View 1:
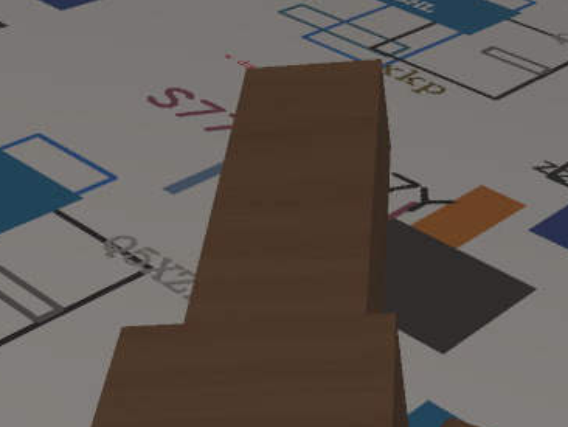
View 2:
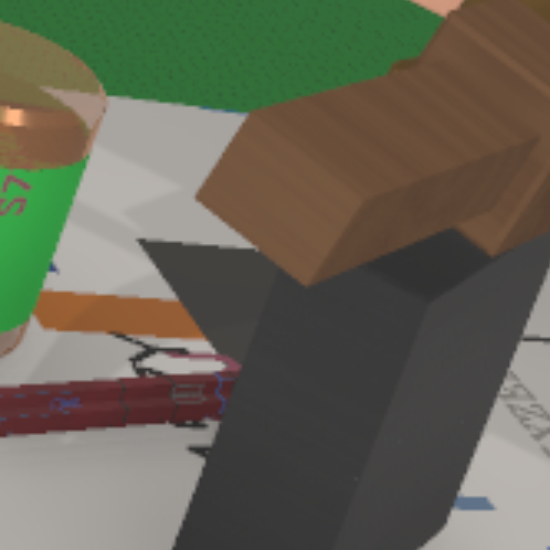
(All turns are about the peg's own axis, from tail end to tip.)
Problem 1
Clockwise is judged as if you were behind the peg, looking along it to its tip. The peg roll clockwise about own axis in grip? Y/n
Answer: No
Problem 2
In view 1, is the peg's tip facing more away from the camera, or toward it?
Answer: Away
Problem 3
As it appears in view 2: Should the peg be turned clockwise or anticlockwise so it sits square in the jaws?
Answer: Anticlockwise
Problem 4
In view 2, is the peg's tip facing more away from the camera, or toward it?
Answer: Toward
